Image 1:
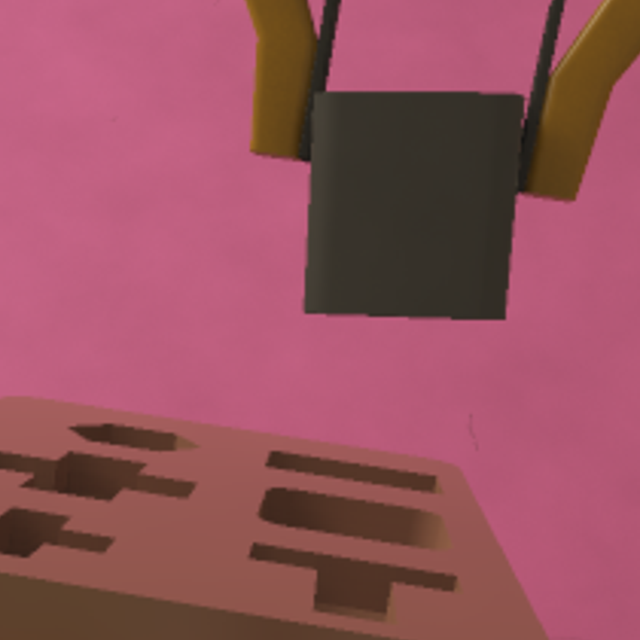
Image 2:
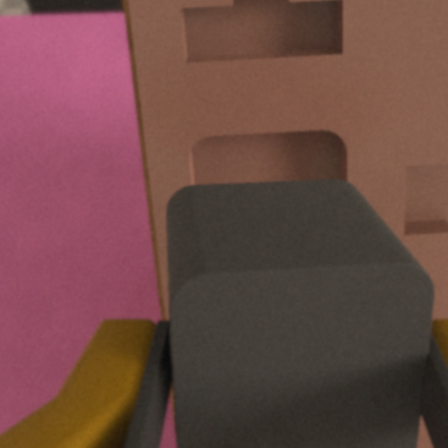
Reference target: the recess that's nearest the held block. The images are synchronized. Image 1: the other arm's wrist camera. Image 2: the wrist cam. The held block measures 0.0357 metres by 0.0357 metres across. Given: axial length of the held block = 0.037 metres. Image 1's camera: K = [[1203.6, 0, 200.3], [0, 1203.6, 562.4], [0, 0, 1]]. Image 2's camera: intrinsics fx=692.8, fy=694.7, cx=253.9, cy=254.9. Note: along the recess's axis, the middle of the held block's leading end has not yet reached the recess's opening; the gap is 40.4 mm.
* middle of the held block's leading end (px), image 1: (403, 313)
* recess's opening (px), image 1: (354, 516)
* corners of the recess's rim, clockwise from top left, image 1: (268, 485), (440, 512), (455, 553), (254, 521)
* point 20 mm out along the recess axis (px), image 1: (371, 417)
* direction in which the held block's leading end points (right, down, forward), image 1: [-0.03, 0.97, 0.24]
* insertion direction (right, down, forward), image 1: [-0.14, 0.96, 0.26]
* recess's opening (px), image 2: (270, 208)
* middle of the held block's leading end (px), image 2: (265, 272)
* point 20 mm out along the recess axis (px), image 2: (274, 240)
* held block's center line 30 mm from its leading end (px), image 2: (293, 358)
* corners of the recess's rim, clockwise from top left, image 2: (187, 137), (347, 128), (347, 273), (200, 282)
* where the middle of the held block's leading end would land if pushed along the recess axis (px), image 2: (259, 201)
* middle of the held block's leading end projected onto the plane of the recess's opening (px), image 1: (366, 520)
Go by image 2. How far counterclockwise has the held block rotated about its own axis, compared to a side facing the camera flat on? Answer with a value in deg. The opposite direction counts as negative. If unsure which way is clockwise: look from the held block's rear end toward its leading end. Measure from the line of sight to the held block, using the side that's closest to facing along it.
-17
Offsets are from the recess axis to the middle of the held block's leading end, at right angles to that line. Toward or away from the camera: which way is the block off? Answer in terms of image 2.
Toward the camera
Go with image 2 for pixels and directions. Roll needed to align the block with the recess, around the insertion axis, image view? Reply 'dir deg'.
ccw 3
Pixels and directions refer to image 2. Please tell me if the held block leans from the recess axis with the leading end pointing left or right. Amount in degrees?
left, 6°
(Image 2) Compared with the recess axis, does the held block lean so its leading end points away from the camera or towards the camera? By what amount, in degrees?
towards, 1°
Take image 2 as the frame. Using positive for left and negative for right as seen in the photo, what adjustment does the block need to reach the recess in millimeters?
-2 mm
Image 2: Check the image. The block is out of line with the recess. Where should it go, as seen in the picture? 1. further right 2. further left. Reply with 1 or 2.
1
